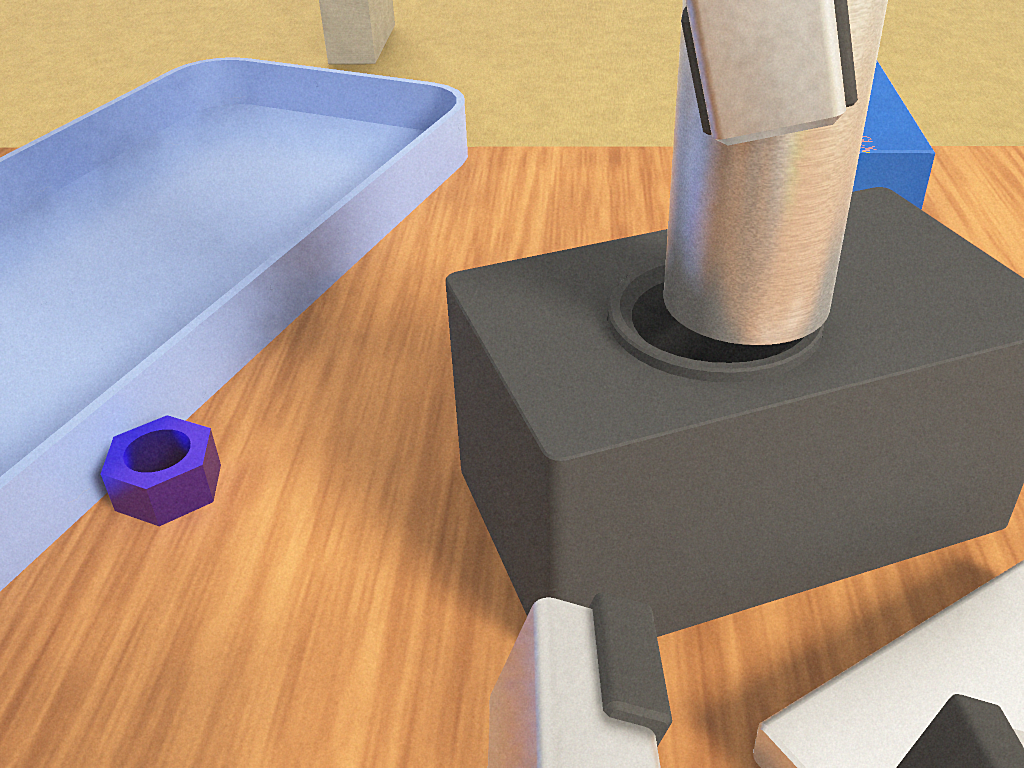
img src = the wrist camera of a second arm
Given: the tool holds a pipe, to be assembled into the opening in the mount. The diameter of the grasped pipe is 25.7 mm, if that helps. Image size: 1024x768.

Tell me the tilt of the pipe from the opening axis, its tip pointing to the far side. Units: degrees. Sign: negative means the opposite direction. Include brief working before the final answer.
Tip at x=745, y=298
20 mm back along its center line: x=760, y=181
If it were straight, that would be at x=761, y=181
The difference has a component of 0.1 px to the far side
At about 3.0 px/mm, that's 0.1 / 3.0 = 0.0 mm
Its top leans asin(0.0 / 20) = 0° that way
So: 0

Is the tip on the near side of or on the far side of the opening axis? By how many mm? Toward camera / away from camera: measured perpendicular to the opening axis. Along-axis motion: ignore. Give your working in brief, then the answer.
Tip at x=745, y=298, opening at x=714, y=307
Gap along the axis ≈ 3.2 mm
Pushed straight in, it lands at x=743, y=315
Its miss has a component of 5.6 px to the near side
Scale that way ≈ 3.36 px/mm
Offset = 5.6 / 3.36 = 1.7 mm
So: 1.7 mm to the near side

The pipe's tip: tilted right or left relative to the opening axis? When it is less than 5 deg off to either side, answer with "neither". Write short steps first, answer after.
Tip at x=745, y=298
20 mm back along its center line: x=760, y=181
If it were straight, that would be at x=761, y=181
The difference has a component of 1.0 px left
At about 7.06 px/mm, that's 1.0 / 7.06 = 0.1 mm
Its top leans asin(0.1 / 20) = 0° that way
So: neither

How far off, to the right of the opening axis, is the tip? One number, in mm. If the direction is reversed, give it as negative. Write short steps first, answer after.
Tip at x=745, y=298, opening at x=714, y=307
Gap along the axis ≈ 3.2 mm
Pushed straight in, it lands at x=743, y=315
Its miss has a component of 29.4 px right
Scale that way ≈ 6.35 px/mm
Offset = 29.4 / 6.35 = 4.6 mm
So: +4.6

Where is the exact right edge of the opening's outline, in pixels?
x=799, y=315

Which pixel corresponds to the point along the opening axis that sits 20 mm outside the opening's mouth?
x=727, y=194

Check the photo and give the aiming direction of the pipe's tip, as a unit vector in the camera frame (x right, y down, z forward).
[0.04, 0.80, 0.60]

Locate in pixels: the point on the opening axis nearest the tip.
x=716, y=290
